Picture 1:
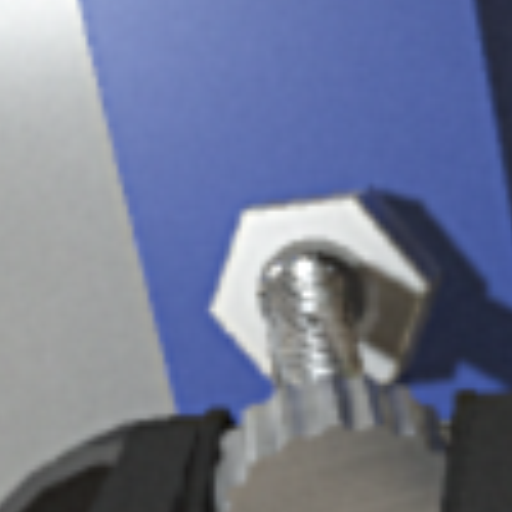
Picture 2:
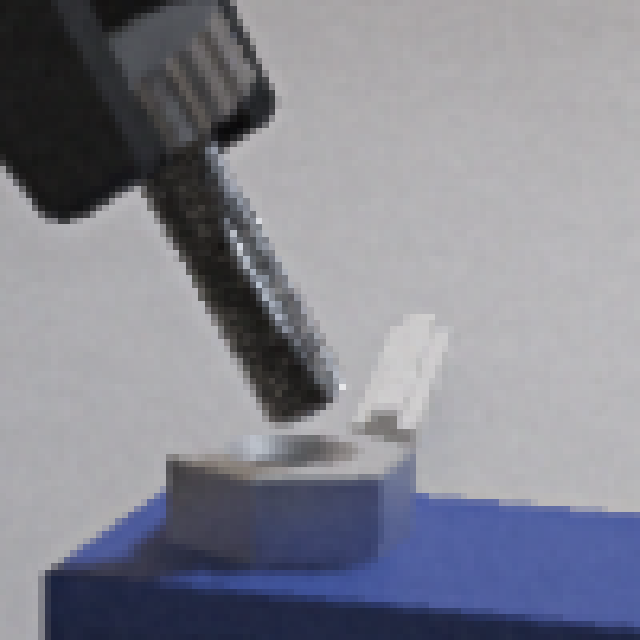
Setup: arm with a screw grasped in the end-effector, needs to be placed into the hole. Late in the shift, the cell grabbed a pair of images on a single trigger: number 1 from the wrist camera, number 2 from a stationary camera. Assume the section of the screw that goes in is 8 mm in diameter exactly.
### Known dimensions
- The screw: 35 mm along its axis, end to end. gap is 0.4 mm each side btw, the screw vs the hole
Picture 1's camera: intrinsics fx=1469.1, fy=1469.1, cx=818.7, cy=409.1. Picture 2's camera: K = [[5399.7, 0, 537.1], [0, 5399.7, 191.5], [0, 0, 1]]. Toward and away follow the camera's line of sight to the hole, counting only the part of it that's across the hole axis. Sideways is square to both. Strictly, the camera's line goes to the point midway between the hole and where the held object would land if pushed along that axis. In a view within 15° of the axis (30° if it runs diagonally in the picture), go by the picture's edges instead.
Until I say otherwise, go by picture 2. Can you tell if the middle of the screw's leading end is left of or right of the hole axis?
right

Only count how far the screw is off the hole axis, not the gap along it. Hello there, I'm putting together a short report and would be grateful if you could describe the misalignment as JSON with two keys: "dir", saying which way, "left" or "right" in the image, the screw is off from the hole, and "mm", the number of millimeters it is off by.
{"dir": "right", "mm": 1.4}

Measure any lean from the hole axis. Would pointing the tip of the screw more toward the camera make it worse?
No

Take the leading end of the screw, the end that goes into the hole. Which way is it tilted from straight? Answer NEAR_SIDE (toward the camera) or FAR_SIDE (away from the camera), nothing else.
FAR_SIDE

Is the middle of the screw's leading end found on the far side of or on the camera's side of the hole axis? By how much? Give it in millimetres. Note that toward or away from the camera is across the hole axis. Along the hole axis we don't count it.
0.5 mm to the camera's side

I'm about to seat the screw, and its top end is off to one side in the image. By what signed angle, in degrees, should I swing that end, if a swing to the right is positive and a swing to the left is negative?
29°

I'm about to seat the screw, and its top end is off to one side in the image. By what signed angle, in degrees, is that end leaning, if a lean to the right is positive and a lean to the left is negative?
-29°

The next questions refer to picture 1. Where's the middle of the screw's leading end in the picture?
(303, 291)

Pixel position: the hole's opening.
(318, 298)

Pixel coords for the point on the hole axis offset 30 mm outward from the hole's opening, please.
(211, 361)

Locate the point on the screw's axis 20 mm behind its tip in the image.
(326, 409)

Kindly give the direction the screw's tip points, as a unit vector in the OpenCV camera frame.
[-0.36, -0.58, 0.73]

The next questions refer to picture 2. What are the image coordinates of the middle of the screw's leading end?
(308, 402)

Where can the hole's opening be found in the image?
(291, 450)

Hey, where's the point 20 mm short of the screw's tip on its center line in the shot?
(201, 209)

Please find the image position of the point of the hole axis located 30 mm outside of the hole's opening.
(300, 109)

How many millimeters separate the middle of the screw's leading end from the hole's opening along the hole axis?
4.4 mm

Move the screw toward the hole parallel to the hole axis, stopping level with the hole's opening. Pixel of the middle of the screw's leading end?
(307, 451)

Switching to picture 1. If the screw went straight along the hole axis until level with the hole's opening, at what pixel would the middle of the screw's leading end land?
(316, 283)

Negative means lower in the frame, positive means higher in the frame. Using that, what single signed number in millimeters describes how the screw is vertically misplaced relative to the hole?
+1.3 mm

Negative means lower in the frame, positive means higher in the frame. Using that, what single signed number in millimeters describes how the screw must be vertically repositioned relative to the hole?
-1.3 mm
